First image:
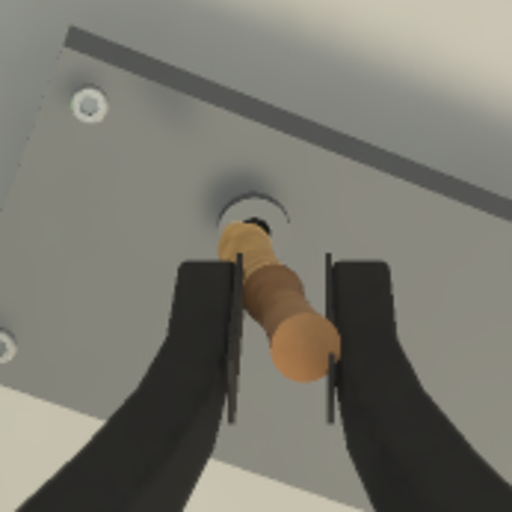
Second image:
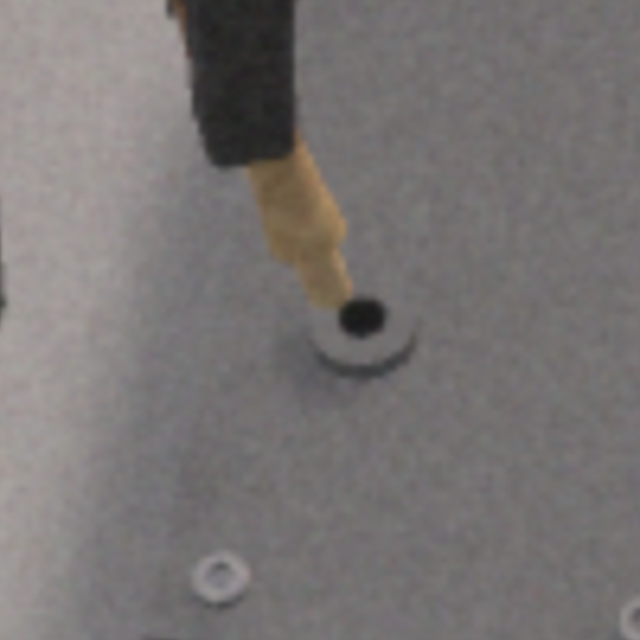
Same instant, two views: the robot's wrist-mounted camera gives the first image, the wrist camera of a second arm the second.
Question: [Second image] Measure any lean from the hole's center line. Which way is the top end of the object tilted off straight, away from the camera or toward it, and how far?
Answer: Away from the camera, 5.1 degrees
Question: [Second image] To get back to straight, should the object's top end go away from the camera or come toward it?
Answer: Toward
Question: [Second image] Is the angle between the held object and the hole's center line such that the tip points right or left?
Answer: Right
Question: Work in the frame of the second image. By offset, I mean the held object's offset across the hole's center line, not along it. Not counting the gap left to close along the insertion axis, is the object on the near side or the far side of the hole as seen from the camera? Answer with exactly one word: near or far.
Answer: near
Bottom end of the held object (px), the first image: (236, 236)
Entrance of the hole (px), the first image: (254, 233)
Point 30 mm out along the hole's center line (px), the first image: (263, 319)
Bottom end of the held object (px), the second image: (330, 293)
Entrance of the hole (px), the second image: (362, 317)
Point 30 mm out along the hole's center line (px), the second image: (326, 106)
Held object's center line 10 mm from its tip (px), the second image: (300, 219)
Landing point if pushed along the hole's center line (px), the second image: (340, 347)
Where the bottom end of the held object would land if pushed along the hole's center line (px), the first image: (234, 215)
